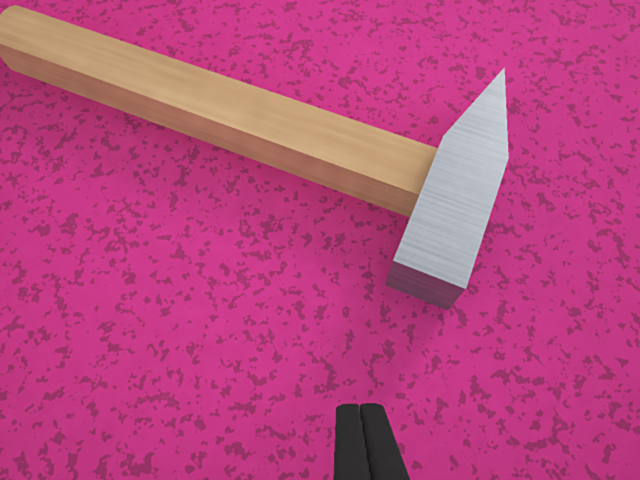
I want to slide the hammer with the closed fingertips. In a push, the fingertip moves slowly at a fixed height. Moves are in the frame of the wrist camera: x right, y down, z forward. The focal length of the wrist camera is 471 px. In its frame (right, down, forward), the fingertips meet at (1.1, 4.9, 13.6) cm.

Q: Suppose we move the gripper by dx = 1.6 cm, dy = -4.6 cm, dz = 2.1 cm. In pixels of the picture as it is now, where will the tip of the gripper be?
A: (403, 248)

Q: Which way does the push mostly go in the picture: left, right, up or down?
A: up

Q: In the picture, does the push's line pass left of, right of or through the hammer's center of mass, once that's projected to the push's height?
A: Through it

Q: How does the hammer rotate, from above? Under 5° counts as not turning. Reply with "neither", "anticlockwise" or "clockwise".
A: neither
